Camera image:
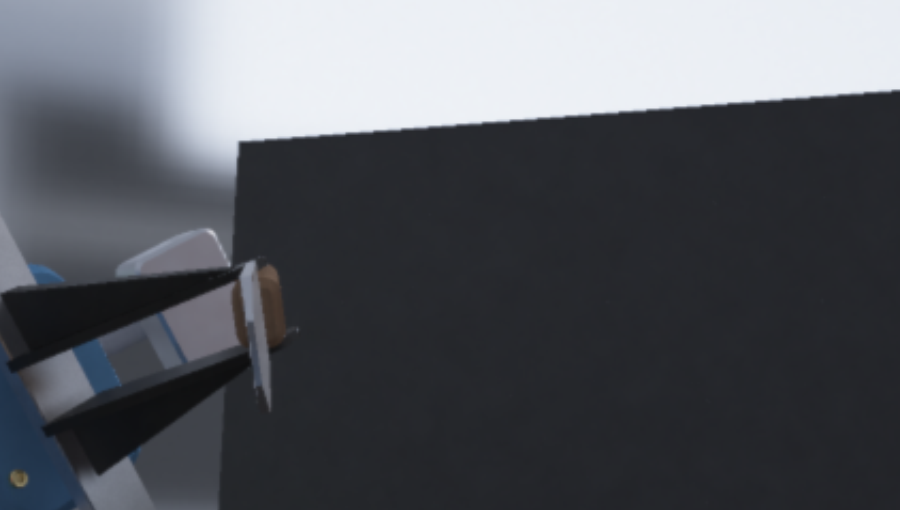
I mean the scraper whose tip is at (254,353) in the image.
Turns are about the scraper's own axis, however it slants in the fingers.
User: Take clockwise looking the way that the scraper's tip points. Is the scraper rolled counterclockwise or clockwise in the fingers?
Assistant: counterclockwise
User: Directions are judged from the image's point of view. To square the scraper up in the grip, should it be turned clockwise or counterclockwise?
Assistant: counterclockwise
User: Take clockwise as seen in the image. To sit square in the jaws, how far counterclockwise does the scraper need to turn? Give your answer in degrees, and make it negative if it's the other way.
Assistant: +17
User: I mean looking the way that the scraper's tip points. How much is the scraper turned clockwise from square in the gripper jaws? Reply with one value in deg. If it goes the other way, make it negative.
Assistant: -17
